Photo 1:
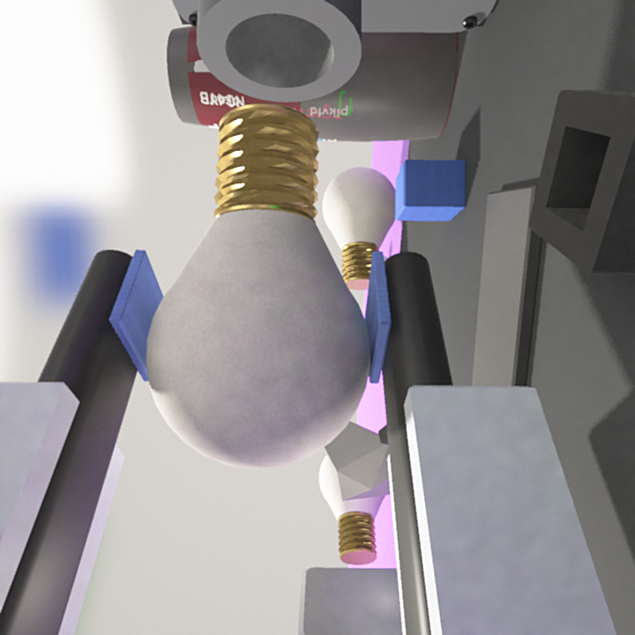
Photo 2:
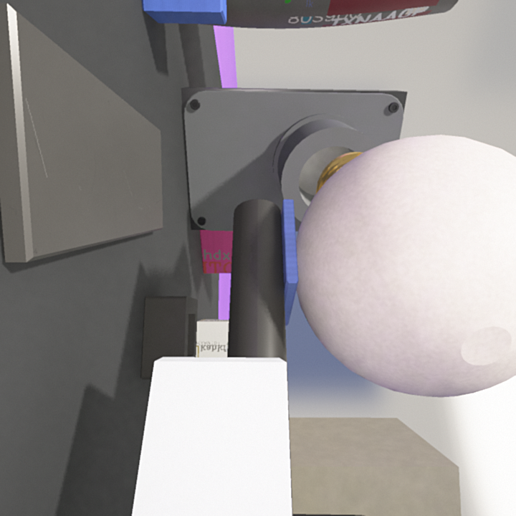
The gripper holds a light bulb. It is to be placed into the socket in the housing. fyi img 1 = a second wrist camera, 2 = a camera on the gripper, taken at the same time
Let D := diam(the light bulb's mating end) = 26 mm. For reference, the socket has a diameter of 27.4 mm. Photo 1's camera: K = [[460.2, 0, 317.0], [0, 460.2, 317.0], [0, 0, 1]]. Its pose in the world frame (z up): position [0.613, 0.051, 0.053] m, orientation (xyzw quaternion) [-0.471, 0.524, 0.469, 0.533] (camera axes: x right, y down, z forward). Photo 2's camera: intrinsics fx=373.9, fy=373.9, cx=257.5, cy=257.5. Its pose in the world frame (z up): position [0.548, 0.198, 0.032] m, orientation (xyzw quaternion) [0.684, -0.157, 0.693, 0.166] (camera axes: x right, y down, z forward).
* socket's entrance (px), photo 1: (280, 55)
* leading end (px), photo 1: (269, 129)
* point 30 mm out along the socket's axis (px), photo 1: (277, 167)
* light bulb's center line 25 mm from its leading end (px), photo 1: (266, 224)
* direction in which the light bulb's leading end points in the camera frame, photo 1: [0.02, -0.99, 0.12]
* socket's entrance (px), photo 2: (333, 181)
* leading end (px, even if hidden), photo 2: (352, 187)
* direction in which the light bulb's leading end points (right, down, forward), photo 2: [-0.02, -0.45, 0.89]
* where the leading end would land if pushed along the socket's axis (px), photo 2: (340, 174)
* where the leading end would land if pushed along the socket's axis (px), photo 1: (271, 62)

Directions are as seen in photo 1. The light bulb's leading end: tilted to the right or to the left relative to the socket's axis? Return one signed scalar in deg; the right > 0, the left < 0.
0

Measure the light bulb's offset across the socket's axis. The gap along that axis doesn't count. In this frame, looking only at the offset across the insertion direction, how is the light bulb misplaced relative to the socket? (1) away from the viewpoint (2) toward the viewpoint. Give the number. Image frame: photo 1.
1

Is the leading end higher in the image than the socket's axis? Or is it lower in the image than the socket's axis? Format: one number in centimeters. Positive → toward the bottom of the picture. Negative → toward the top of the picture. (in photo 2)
-0.28

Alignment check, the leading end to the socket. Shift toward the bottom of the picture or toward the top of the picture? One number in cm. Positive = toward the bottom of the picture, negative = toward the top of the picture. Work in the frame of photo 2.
0.28
